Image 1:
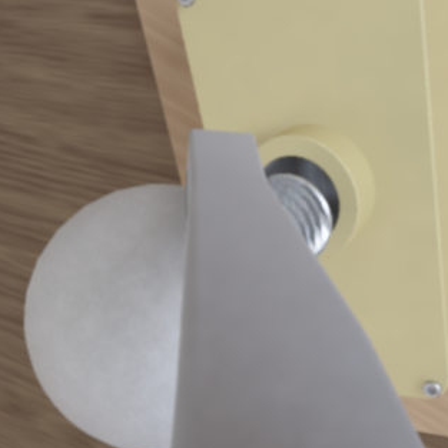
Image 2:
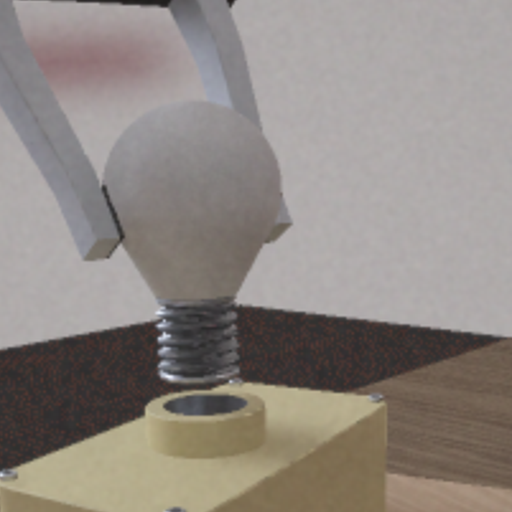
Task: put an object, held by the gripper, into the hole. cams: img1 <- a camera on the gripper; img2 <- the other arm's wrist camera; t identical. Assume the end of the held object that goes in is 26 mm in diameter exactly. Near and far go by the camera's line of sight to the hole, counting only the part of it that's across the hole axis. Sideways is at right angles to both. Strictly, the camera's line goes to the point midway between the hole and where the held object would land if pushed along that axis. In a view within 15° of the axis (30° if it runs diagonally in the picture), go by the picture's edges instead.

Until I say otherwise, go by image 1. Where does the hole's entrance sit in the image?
(295, 202)
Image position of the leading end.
(290, 217)
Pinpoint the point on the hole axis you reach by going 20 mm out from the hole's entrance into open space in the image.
(261, 228)
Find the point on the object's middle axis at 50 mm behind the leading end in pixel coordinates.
(186, 300)
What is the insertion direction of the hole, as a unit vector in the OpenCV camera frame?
[0.54, -0.47, 0.70]
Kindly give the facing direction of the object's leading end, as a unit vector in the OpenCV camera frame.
[0.54, -0.47, 0.70]
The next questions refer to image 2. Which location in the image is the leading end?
(199, 375)
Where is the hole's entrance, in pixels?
(205, 404)
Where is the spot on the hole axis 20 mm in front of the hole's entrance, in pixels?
(202, 342)
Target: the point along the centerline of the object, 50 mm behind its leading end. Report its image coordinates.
(193, 216)
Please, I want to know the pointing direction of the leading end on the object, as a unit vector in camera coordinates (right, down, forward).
[0.03, 0.99, 0.16]
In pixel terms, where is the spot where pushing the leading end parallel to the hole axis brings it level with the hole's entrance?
(200, 402)
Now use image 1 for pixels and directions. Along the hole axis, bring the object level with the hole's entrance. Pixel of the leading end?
(304, 206)
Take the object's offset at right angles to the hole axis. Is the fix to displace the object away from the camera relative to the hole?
Yes
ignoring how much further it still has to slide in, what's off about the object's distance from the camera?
it's too close
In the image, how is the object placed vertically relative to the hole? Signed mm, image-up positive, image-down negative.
-2.5 mm
